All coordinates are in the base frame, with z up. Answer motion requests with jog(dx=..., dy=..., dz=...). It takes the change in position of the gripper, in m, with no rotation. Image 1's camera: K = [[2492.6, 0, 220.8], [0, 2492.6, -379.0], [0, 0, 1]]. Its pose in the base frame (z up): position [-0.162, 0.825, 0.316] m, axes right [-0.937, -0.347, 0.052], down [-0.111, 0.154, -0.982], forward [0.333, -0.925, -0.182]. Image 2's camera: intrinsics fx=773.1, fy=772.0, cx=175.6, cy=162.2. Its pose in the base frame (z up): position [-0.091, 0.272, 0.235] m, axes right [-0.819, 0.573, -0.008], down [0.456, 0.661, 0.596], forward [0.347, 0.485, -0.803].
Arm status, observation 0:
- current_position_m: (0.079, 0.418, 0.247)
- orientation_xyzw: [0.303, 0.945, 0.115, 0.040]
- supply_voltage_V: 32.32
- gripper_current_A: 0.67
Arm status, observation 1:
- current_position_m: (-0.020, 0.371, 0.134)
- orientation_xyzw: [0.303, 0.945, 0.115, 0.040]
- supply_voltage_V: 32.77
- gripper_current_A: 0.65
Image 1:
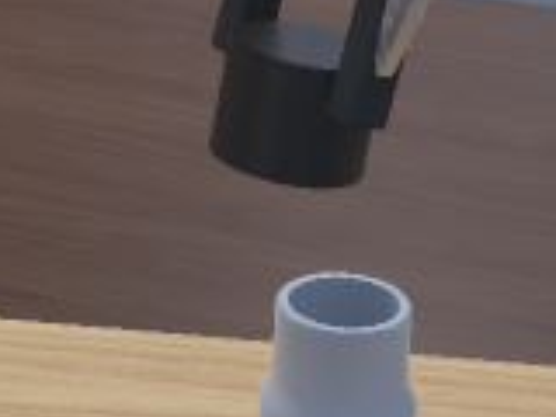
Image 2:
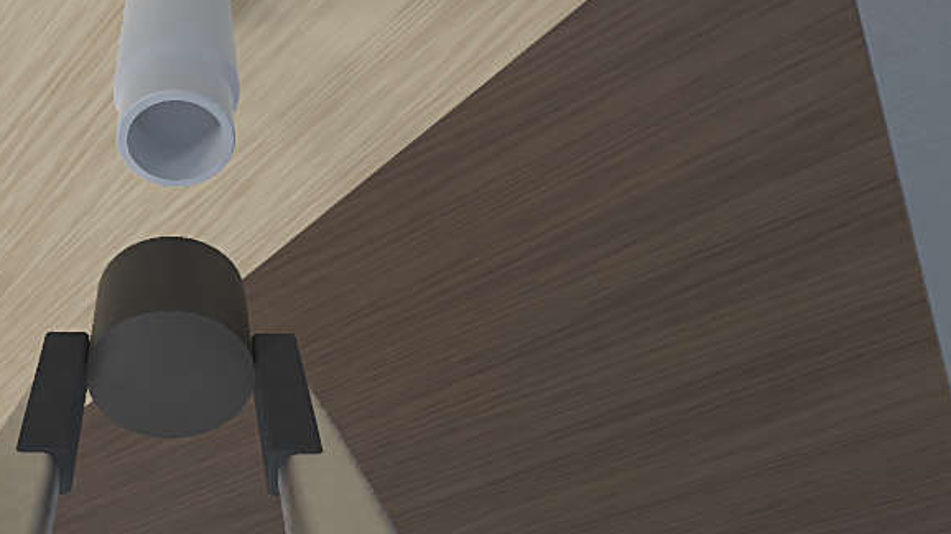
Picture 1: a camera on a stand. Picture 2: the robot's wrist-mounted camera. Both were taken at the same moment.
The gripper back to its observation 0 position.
jog(dx=0.099, dy=0.047, dz=0.113)
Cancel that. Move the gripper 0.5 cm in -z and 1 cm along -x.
jog(dx=-0.010, dy=0.000, dz=-0.005)
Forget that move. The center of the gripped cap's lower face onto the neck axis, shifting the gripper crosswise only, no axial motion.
jog(dx=-0.010, dy=-0.013, dz=0.000)
